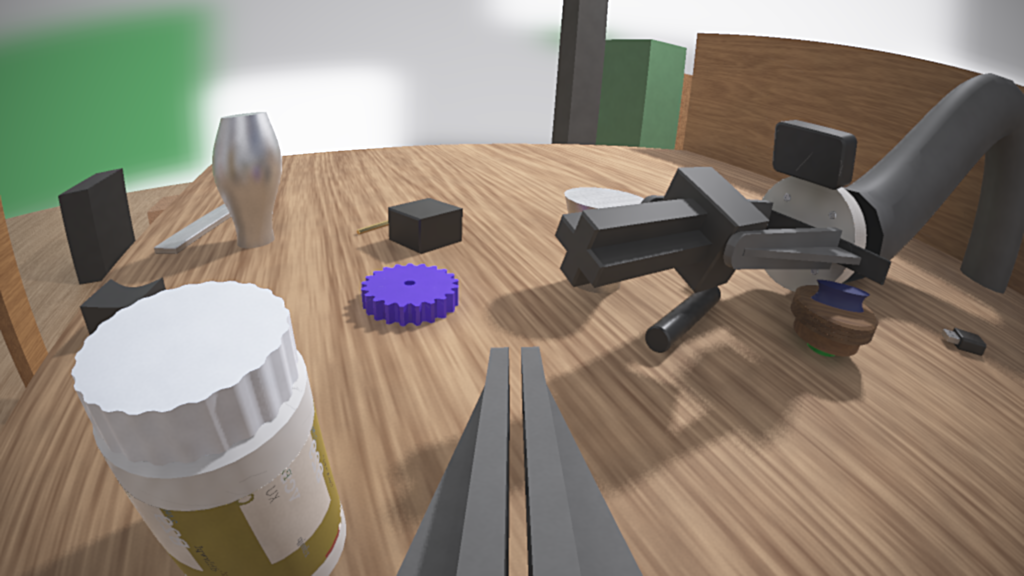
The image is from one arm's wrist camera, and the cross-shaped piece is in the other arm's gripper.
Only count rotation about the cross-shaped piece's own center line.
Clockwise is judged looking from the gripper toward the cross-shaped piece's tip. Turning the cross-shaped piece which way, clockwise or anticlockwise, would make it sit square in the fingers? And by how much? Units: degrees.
clockwise, 21°
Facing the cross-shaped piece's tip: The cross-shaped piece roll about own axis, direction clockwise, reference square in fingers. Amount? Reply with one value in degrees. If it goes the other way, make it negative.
+21
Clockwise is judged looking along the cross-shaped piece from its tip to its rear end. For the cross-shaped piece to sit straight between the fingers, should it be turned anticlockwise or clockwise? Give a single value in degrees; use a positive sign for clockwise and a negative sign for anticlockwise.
-21
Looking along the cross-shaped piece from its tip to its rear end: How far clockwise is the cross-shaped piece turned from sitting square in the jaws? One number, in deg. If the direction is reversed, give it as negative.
+21
